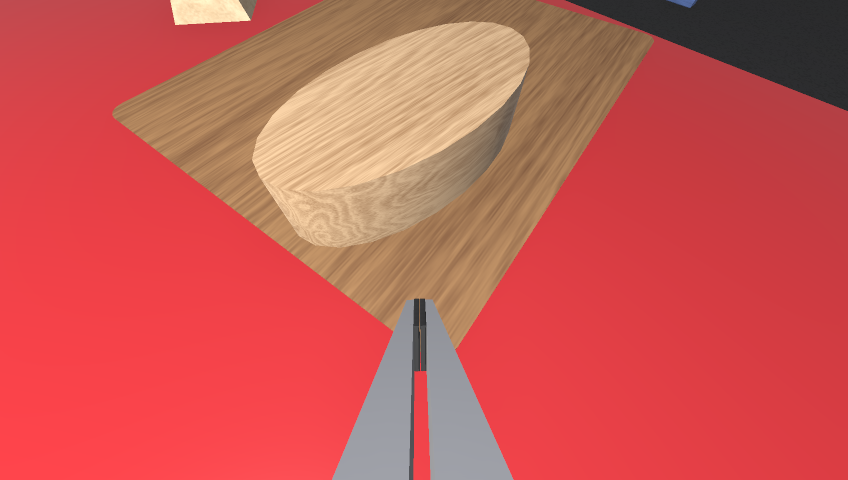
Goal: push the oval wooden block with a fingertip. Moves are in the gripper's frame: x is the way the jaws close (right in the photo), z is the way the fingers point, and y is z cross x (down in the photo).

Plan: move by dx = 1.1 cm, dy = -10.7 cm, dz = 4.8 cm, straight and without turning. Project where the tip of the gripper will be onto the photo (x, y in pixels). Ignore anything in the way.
(441, 27)

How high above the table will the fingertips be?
6.2 cm

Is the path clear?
No.

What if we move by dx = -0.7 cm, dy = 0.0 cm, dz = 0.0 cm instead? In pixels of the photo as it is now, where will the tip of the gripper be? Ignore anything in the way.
(402, 318)
